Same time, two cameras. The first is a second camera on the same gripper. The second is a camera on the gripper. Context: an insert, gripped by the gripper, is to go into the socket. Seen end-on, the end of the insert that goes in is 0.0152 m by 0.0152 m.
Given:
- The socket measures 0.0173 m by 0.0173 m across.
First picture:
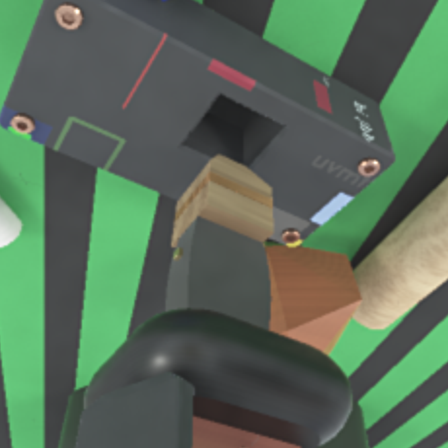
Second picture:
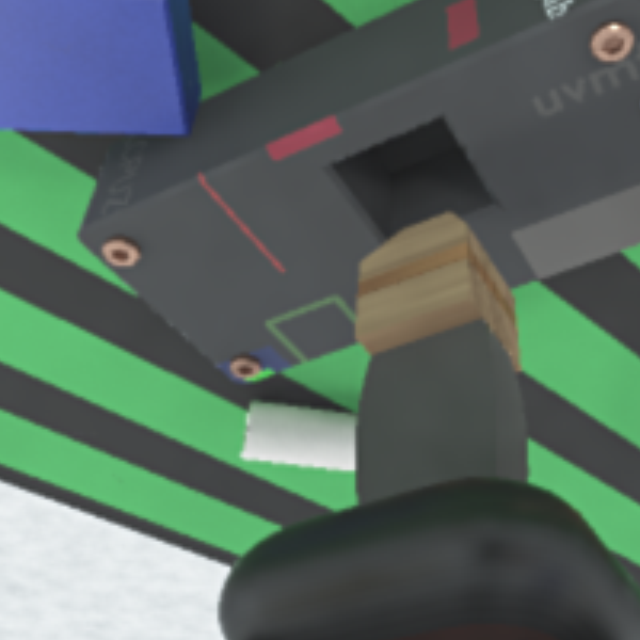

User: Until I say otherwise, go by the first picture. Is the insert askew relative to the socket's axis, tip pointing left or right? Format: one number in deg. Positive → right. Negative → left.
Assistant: 1
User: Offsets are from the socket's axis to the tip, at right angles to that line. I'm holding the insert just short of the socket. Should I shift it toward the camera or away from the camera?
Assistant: I should shift it toward the camera.
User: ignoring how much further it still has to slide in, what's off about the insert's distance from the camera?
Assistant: it's too far
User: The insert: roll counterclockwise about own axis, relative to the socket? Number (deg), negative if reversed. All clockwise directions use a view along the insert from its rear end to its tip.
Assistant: 1
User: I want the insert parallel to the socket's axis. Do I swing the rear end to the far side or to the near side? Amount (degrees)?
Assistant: Far side, 1°
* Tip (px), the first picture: (224, 170)
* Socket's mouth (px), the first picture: (232, 138)
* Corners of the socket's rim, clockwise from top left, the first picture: (220, 96), (285, 128), (243, 174), (182, 147)
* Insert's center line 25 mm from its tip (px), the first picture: (220, 257)
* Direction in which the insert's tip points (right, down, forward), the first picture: [0.05, -0.69, 0.72]
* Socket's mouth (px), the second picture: (414, 188)
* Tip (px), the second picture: (438, 237)
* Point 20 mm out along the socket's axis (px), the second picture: (417, 292)
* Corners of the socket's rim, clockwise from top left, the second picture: (329, 168), (443, 120), (495, 207), (390, 248)
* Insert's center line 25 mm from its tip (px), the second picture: (440, 383)
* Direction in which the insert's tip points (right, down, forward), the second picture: [-0.01, -0.71, 0.70]
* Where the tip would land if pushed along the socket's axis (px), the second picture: (436, 209)
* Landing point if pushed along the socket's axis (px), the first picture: (225, 153)
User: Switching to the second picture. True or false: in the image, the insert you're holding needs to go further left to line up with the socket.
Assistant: True
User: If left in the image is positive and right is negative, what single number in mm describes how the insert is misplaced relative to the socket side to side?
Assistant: -3.0 mm
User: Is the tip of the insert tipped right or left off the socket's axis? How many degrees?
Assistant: Right, 1°
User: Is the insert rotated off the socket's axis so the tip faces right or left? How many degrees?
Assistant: Right, 1°
